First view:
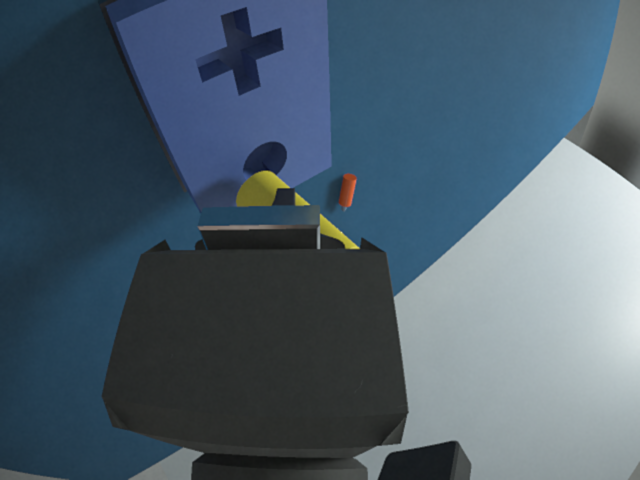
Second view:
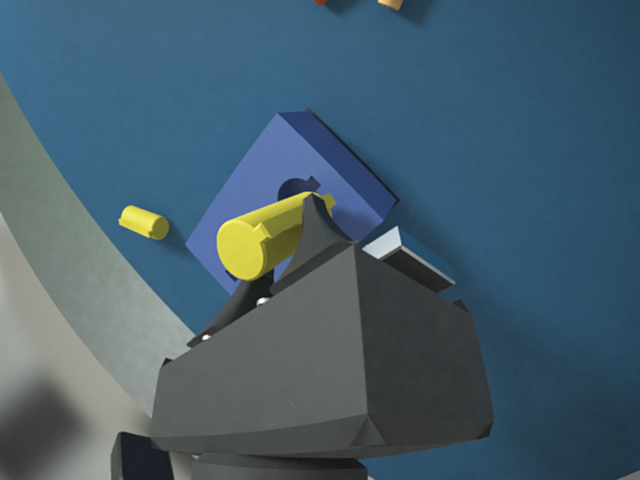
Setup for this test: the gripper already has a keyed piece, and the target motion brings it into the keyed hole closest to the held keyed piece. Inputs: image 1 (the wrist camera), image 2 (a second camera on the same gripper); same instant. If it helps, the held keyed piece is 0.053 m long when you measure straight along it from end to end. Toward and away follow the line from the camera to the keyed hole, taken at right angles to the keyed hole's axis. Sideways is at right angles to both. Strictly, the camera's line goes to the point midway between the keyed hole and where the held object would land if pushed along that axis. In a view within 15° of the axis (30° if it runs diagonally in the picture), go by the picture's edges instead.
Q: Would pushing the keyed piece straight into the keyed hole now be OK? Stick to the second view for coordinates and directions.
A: No. Tilt the keyed piece's back end 5° right and 3° down in the image, pivoting on its tip. Twist it 8° counterclockwise, as seen from its back end. Shift the keyed piece 10.7 mm left and 3.6 mm up in the image. Then push it straight in.
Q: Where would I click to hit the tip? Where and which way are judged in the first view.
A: (256, 191)
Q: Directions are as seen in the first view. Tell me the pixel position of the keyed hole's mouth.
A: (265, 163)
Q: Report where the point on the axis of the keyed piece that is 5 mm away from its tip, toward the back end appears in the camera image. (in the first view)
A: (262, 197)
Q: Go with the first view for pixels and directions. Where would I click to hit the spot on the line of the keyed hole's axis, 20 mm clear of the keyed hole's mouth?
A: (289, 189)
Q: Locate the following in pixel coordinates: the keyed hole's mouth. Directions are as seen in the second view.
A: (297, 200)
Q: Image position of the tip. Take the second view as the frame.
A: (311, 214)
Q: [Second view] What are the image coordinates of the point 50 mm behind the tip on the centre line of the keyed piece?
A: (244, 249)
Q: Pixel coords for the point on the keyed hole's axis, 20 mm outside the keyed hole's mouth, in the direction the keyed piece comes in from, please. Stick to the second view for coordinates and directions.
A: (278, 212)
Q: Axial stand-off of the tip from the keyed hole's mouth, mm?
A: 8.1 mm
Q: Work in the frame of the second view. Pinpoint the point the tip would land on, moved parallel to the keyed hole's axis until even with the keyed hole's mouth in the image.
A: (318, 209)
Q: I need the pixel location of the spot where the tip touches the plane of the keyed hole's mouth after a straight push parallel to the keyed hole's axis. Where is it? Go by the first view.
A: (247, 180)
